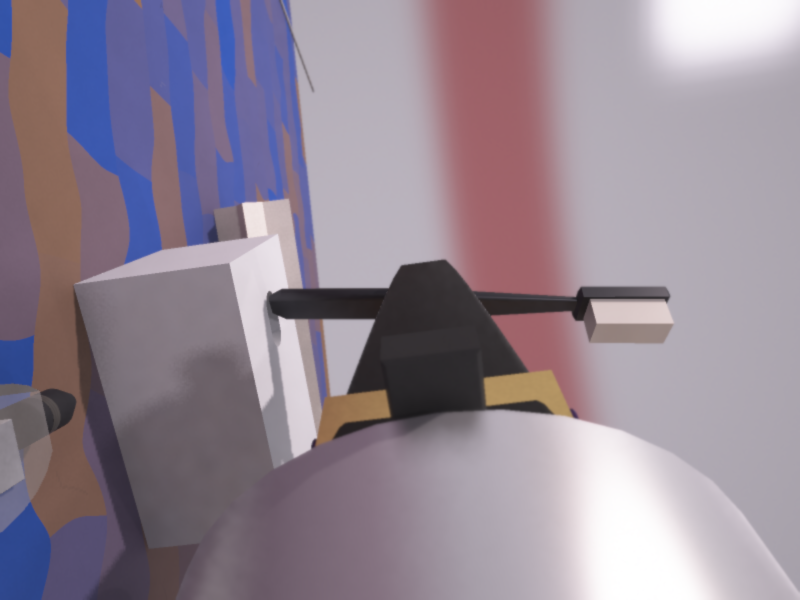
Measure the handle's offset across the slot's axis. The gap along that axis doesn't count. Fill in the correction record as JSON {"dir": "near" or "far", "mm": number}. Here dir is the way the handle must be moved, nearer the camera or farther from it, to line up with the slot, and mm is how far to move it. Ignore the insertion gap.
{"dir": "far", "mm": 5.2}
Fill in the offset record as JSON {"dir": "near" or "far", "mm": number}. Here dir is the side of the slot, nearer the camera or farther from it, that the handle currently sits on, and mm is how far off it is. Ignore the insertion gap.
{"dir": "near", "mm": 5.2}
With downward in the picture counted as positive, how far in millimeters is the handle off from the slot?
-4.5 mm
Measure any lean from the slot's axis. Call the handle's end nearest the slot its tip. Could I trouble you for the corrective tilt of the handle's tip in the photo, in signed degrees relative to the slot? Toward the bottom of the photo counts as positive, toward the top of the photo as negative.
+7°
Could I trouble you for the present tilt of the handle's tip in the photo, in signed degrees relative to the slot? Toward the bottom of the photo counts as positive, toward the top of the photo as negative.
-7°
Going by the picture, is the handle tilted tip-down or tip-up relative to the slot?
tip-up
